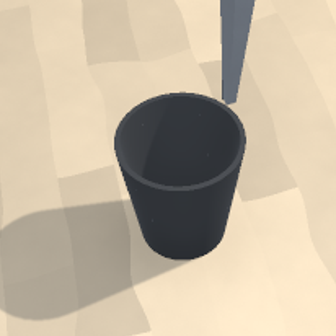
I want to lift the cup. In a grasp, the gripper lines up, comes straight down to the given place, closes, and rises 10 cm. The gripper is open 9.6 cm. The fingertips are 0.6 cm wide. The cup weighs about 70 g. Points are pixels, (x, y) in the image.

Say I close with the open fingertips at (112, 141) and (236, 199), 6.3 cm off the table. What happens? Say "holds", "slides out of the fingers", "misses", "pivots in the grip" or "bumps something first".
holds
